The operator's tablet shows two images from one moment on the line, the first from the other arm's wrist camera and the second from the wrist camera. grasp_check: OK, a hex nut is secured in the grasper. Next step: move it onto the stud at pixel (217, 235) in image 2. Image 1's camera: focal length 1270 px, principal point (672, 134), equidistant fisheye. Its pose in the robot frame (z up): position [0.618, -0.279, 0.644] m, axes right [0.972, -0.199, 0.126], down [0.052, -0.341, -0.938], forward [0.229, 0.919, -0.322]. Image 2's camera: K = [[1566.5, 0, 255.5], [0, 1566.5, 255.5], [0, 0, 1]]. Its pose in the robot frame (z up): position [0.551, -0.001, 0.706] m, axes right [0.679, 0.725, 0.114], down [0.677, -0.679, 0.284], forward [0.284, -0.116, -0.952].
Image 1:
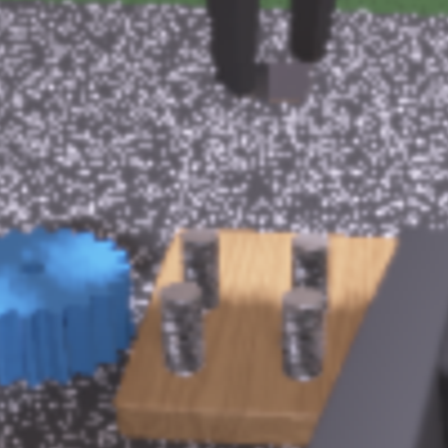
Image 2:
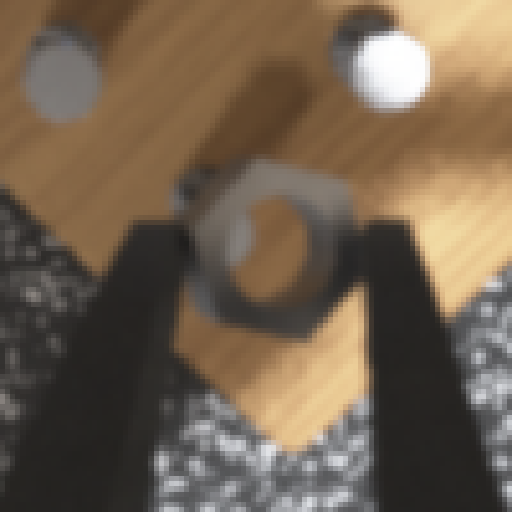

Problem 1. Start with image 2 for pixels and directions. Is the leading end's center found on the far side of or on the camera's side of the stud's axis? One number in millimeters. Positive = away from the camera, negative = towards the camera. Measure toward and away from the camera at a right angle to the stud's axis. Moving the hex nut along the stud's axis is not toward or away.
-10.5
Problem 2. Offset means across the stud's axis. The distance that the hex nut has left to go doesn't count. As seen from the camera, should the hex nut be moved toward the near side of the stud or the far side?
far
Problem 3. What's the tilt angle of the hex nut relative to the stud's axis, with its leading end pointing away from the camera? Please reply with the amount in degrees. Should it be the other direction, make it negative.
7
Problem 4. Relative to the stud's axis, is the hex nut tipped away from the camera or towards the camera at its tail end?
towards
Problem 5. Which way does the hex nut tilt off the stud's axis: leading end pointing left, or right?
left
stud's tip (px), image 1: (302, 296)
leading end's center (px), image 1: (271, 100)
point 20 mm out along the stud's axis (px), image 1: (303, 214)
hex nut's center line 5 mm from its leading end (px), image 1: (272, 77)
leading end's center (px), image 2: (256, 244)
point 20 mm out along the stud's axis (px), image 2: (232, 282)
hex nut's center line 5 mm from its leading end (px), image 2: (271, 248)
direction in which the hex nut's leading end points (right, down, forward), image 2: [-0.30, -0.09, 0.95]
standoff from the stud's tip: 42.8 mm
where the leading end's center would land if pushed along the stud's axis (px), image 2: (217, 150)
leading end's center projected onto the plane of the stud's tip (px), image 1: (269, 279)
